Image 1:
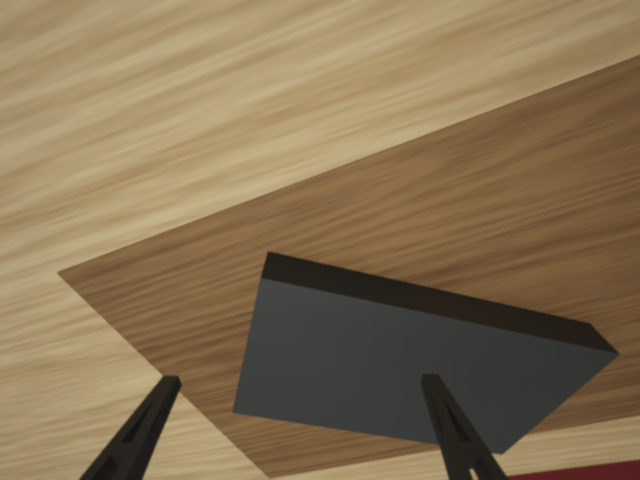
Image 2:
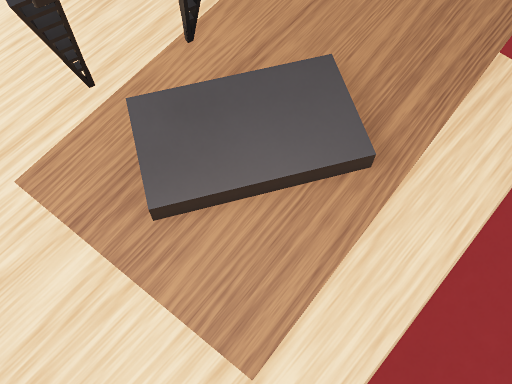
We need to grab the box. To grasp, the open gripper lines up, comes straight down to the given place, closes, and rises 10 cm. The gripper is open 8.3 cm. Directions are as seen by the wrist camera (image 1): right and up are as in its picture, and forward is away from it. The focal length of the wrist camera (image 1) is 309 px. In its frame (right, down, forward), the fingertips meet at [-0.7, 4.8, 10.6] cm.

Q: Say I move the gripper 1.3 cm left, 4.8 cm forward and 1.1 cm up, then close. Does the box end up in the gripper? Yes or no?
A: No

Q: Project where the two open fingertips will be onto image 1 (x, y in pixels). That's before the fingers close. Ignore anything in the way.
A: [197, 315] and [363, 313]

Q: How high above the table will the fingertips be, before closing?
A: 2.0 cm

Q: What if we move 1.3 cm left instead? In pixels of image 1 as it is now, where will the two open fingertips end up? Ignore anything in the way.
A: [143, 380] and [383, 378]

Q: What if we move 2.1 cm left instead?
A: [120, 380] and [360, 378]

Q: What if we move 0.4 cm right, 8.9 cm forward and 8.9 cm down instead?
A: [250, 456] and [382, 456]

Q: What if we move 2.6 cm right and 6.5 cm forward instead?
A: [279, 327] and [429, 326]

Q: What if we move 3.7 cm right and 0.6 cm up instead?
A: [286, 363] and [529, 362]

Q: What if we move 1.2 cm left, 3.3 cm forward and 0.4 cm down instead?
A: [187, 355] and [370, 353]

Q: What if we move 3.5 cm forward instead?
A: [214, 345] and [396, 344]
